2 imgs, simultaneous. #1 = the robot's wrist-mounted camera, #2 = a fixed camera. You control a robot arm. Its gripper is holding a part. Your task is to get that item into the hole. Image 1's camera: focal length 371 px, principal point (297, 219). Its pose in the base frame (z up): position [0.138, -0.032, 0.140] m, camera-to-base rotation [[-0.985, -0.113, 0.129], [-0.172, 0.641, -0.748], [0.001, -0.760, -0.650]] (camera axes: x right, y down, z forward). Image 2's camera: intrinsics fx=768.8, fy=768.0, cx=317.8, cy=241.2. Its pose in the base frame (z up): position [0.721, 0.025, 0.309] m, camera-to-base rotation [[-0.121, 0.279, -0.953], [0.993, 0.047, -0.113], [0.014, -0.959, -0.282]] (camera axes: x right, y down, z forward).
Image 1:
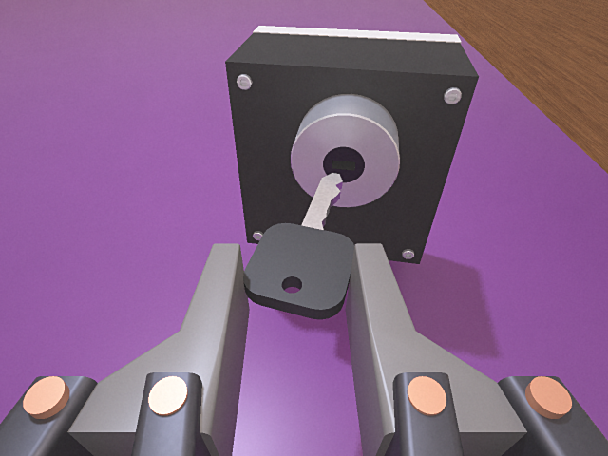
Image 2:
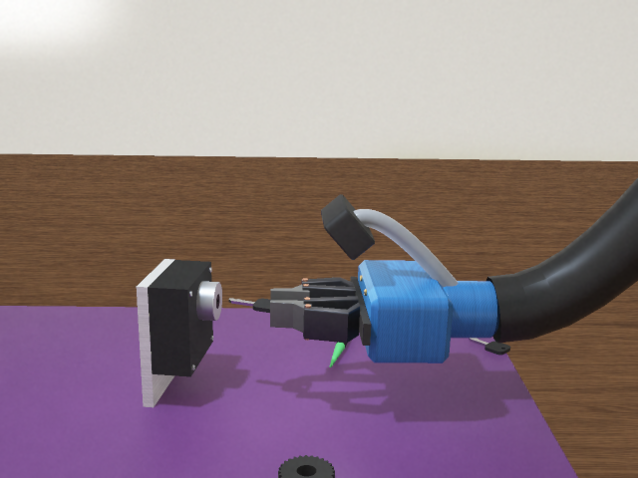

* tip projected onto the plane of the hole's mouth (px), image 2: (217, 299)
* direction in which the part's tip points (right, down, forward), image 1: [0.29, -0.65, 0.70]
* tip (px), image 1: (335, 177)

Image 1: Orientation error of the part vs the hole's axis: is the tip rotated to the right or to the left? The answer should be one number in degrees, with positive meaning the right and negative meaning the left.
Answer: 7
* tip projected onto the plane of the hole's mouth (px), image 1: (338, 158)
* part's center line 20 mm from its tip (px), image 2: (252, 303)
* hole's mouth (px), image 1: (343, 165)
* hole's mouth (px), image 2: (217, 301)
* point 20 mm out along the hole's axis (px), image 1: (337, 207)
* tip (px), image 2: (229, 300)
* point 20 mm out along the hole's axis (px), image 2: (241, 302)
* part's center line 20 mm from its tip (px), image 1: (316, 226)

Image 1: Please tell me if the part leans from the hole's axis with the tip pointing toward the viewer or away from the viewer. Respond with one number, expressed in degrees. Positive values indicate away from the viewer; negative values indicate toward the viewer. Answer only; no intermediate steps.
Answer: -3

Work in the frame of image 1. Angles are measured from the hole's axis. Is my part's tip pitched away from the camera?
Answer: No.
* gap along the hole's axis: 9.8 mm

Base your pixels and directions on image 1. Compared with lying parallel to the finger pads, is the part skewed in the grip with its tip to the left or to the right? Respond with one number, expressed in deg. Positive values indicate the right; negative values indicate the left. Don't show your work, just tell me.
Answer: 17

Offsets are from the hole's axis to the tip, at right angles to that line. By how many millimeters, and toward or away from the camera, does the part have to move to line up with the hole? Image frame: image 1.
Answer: 2.2 mm away from the camera.

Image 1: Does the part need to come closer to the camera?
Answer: No.
